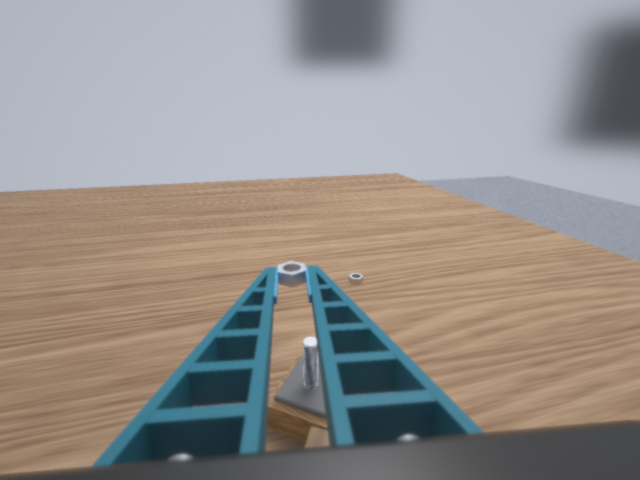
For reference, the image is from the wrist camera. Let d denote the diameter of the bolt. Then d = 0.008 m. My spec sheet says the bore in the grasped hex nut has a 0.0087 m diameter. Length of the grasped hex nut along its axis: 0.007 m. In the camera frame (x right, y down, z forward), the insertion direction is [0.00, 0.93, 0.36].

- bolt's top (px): (310, 341)
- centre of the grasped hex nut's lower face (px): (292, 280)
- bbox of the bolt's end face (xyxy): [303, 336, 317, 346]
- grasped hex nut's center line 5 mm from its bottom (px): (291, 270)
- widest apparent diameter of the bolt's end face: 15 px
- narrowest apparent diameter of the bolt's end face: 9 px
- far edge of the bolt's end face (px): (310, 336)
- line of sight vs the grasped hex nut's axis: 62 deg
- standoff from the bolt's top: 3.7 cm
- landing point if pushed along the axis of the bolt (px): (294, 342)
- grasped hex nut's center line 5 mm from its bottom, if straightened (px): (291, 270)

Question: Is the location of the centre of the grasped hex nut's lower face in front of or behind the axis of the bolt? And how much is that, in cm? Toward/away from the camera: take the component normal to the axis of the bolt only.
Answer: in front, 0.1 cm
